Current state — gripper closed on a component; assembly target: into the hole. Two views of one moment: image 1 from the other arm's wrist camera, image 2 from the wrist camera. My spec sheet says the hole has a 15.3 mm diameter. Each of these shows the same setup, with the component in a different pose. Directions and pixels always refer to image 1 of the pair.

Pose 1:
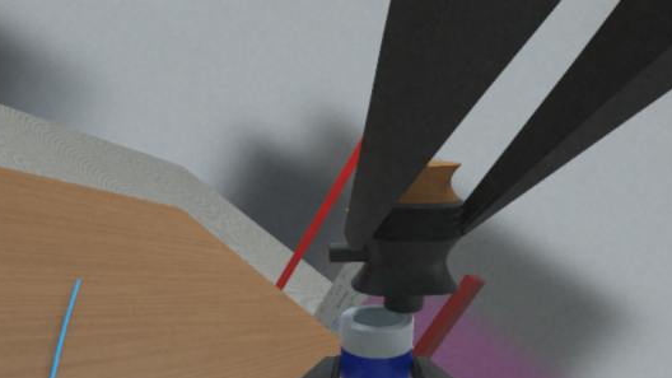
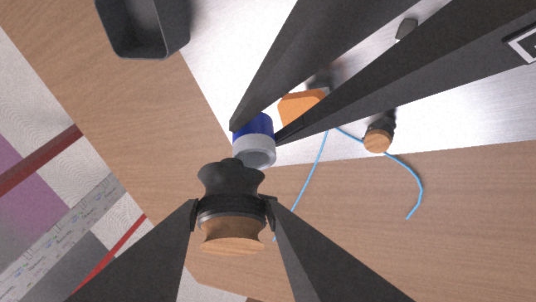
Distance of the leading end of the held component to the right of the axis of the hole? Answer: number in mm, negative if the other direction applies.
8.4
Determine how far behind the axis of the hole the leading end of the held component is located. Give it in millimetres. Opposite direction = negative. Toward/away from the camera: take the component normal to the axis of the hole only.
9.7
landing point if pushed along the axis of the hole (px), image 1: (403, 307)

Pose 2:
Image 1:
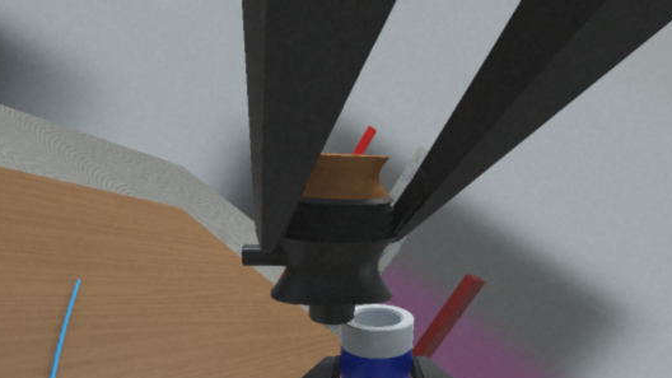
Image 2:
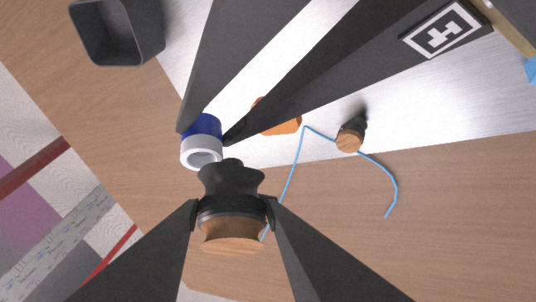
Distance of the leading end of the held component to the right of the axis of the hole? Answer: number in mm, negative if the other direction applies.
-13.8
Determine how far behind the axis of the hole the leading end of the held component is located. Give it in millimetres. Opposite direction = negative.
-7.5
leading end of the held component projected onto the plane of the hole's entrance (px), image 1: (331, 325)

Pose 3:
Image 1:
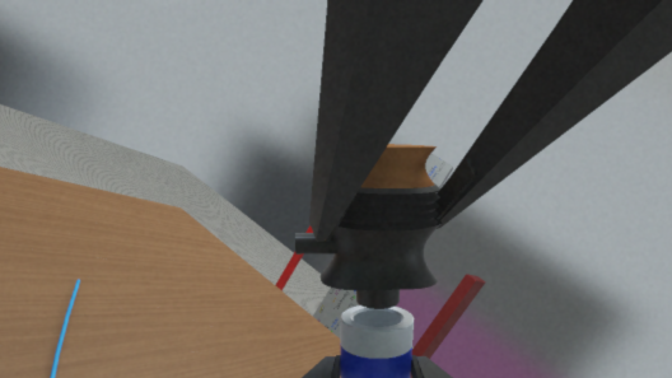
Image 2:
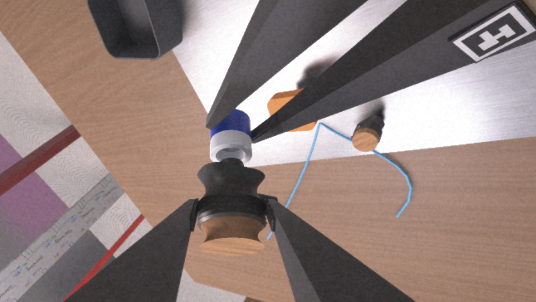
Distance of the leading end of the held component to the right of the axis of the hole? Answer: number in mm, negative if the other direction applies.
0.0
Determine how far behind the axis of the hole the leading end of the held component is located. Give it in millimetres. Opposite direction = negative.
0.0
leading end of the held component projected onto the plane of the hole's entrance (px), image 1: (377, 316)
